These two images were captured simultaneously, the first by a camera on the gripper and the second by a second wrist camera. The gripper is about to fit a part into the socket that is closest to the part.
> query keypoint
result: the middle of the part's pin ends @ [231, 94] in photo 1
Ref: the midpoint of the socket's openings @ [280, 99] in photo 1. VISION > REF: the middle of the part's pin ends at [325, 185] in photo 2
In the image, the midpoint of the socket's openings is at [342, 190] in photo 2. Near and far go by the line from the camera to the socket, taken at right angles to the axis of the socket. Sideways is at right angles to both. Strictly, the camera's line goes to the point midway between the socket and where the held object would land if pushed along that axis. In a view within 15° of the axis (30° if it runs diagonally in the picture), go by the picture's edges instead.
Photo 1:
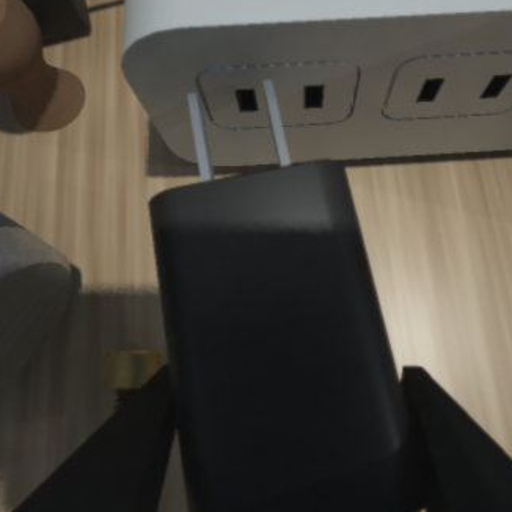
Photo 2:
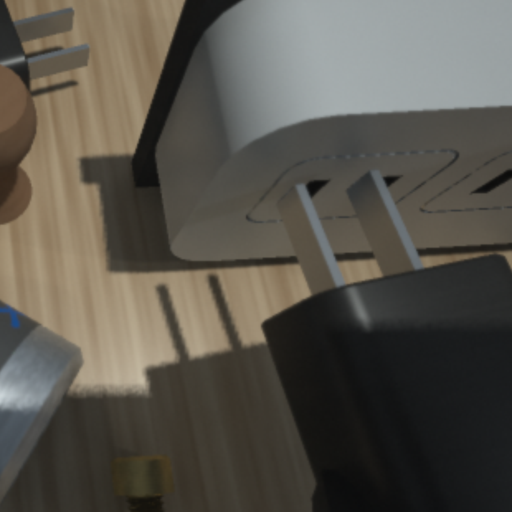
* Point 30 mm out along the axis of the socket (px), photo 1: [289, 253]
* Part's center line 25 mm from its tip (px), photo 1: [258, 232]
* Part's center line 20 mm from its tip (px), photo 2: [373, 299]
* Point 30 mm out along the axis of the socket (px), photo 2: [389, 353]
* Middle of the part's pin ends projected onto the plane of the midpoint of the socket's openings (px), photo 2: [320, 169]
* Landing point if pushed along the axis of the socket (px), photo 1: [231, 79]
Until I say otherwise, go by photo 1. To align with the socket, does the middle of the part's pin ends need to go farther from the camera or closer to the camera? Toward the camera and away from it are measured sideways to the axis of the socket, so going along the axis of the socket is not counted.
Farther
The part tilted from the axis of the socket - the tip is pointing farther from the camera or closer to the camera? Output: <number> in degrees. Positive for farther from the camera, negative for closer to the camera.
-1
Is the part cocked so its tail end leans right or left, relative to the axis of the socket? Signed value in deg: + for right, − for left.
9
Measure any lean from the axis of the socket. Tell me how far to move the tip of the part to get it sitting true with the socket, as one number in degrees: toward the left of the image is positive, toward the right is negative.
-9°
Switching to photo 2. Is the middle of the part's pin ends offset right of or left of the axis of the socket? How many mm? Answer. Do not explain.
2 mm left
